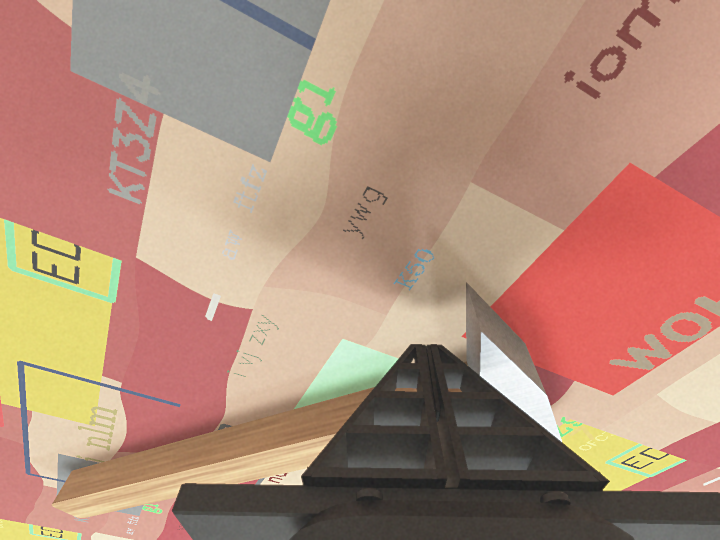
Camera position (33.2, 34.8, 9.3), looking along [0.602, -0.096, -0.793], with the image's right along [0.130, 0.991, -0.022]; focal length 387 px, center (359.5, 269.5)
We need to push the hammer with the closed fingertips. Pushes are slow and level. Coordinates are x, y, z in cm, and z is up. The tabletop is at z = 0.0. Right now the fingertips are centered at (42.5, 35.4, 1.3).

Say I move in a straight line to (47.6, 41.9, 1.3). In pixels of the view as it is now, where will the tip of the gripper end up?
(605, 430)

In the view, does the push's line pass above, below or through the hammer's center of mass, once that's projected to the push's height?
Above it

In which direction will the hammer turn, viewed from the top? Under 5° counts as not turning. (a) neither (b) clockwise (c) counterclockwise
b

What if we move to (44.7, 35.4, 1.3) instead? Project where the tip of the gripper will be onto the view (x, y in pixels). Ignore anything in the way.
(427, 392)

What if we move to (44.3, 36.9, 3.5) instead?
(488, 446)

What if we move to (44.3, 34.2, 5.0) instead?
(396, 509)

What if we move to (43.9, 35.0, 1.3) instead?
(415, 378)
